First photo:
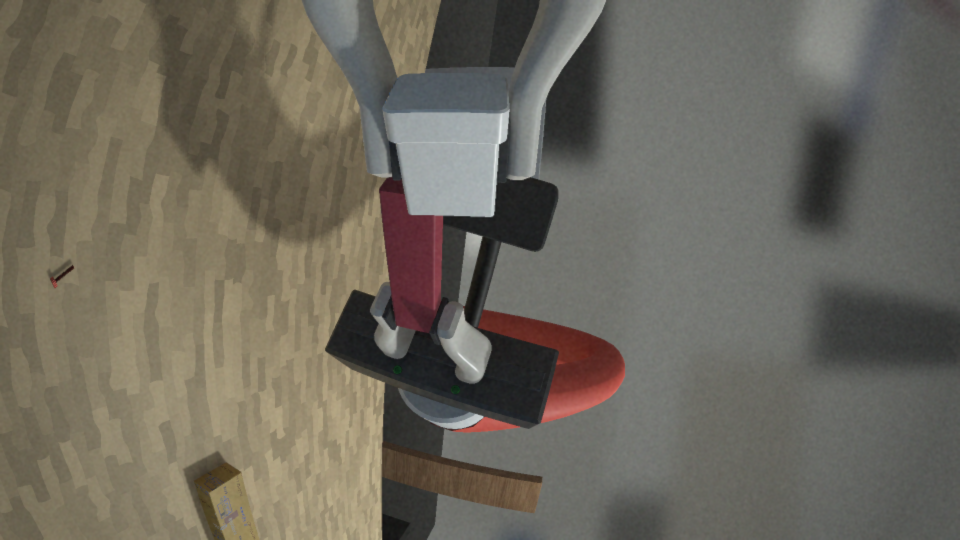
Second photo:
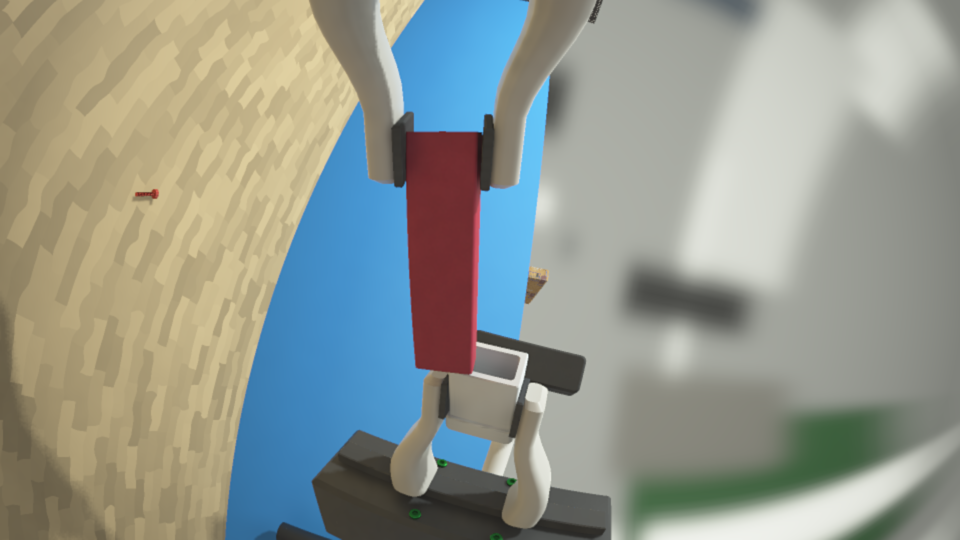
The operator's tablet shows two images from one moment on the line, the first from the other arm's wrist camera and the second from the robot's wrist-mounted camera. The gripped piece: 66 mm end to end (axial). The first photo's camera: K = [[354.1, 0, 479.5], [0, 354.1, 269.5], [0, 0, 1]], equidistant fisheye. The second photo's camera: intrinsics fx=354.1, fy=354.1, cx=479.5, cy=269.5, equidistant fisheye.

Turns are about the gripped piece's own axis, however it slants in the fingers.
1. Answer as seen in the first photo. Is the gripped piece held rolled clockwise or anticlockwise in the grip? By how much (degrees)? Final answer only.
7° anticlockwise
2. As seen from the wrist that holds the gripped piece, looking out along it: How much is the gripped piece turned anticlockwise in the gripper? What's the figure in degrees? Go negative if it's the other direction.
-7
